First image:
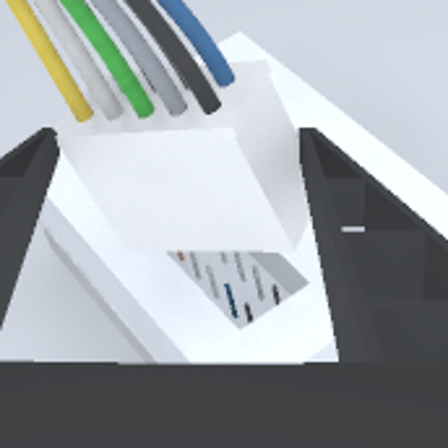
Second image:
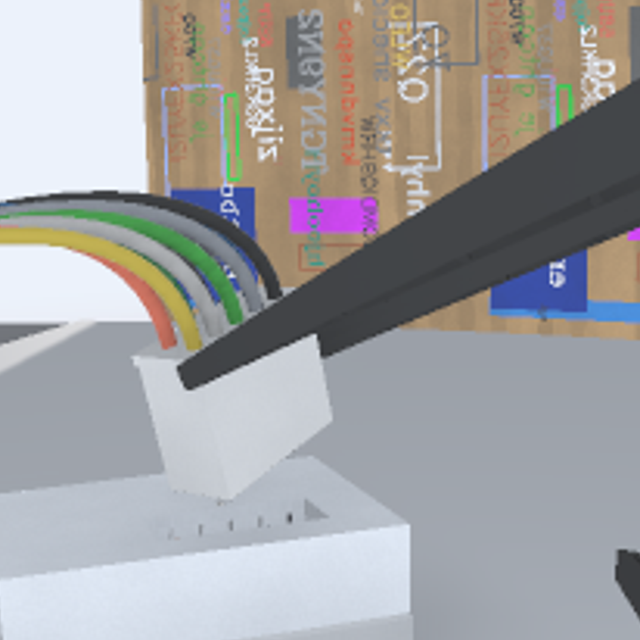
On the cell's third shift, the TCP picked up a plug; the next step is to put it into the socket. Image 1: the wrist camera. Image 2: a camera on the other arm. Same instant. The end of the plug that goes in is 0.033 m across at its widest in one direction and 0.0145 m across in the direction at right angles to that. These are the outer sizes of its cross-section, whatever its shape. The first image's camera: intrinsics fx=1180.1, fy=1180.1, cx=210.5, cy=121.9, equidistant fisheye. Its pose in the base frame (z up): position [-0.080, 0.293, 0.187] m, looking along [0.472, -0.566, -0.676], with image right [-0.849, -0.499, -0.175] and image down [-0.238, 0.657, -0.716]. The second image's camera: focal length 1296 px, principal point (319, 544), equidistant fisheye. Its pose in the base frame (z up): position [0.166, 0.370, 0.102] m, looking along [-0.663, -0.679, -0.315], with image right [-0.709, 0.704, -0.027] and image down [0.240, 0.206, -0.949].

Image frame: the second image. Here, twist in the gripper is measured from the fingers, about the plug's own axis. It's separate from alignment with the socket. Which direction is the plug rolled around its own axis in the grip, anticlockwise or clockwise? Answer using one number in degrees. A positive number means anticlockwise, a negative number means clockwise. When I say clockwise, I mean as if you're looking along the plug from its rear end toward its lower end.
-23

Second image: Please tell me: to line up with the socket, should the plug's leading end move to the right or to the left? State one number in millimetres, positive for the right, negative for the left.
-4.2

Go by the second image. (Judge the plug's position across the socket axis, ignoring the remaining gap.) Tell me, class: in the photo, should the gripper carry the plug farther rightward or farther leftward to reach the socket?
It should carry it farther leftward.

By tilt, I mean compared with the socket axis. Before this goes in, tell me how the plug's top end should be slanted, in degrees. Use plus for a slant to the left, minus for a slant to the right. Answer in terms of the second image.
-9°

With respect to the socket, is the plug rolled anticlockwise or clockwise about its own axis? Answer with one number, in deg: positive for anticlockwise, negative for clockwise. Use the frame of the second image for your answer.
34

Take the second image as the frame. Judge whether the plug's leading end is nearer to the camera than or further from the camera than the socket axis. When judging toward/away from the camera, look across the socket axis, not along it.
Further

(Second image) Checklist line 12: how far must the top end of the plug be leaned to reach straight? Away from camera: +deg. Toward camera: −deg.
11°

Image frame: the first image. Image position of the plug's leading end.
(223, 220)

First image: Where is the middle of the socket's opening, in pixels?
(220, 250)

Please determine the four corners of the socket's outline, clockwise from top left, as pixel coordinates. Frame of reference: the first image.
(137, 220), (203, 180), (310, 282), (239, 330)

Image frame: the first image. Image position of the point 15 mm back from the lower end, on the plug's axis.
(187, 157)

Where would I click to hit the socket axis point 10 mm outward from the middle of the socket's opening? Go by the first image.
(210, 213)

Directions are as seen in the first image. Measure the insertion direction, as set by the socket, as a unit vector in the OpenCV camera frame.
[0.18, 0.72, 0.68]

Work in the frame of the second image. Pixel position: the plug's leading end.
(254, 455)

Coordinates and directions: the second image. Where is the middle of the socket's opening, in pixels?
(234, 517)

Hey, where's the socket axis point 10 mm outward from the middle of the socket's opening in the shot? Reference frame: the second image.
(232, 467)

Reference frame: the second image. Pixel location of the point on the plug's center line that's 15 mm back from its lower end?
(238, 383)

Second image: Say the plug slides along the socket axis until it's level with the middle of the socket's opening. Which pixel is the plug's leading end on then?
(256, 514)

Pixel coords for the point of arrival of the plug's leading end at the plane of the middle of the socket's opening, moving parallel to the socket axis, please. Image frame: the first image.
(234, 264)
